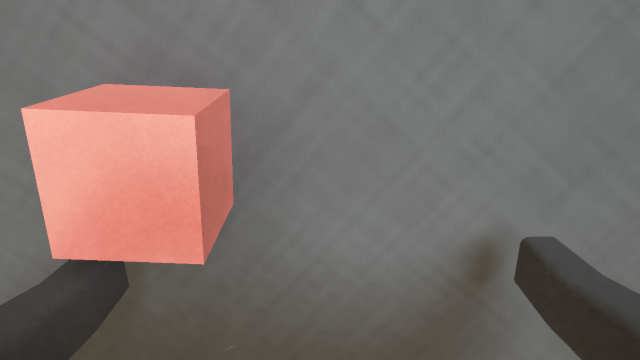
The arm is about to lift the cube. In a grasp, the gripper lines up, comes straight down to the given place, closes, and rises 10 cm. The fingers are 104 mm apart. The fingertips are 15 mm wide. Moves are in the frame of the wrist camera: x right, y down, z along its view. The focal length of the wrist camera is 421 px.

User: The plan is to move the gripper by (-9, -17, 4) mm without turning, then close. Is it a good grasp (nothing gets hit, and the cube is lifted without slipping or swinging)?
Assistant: No

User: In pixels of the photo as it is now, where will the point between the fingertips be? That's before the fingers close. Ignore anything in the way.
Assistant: (288, 199)
